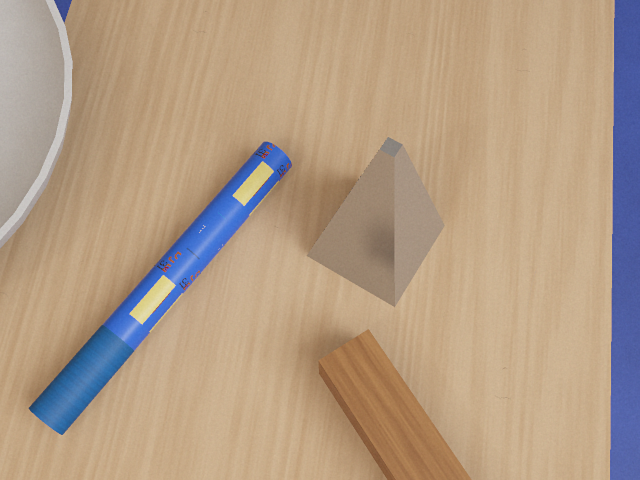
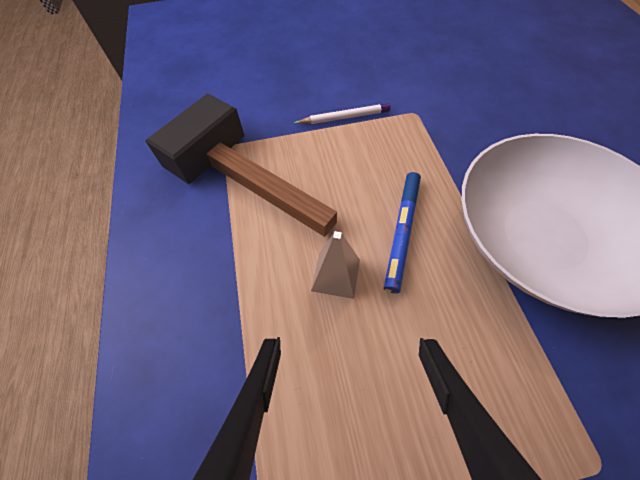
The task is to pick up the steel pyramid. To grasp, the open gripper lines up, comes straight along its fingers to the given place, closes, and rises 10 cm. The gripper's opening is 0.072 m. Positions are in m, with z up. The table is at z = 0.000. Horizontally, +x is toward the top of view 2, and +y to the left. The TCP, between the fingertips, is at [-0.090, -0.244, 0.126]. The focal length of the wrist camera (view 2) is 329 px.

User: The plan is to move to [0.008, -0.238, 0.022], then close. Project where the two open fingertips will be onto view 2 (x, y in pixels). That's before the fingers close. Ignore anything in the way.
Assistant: [295, 261] and [371, 261]

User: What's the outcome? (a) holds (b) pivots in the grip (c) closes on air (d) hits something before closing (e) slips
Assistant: a
